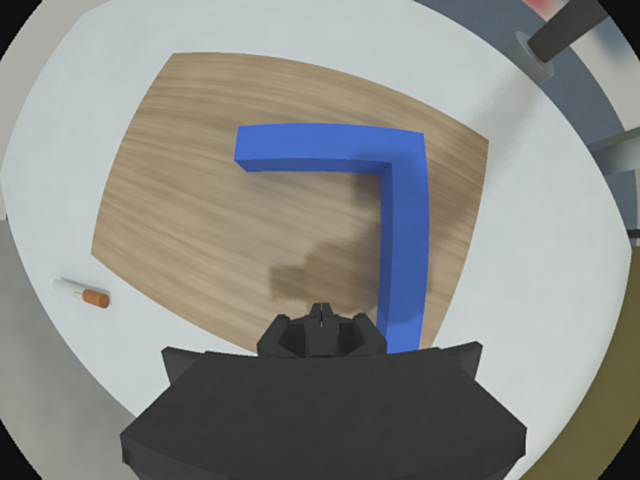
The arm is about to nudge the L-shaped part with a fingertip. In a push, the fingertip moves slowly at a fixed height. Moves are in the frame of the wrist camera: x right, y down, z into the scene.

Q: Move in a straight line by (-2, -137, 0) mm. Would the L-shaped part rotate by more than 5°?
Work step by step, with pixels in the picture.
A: The push goes from (321, 318) to (318, 119).
In the picture, it goes mostly up.
The center of mass is at (368, 202).
The push's line passes left of the center of mass.
Pushing up, left of the center of mass, turns it clockwise.
Answer: Yes
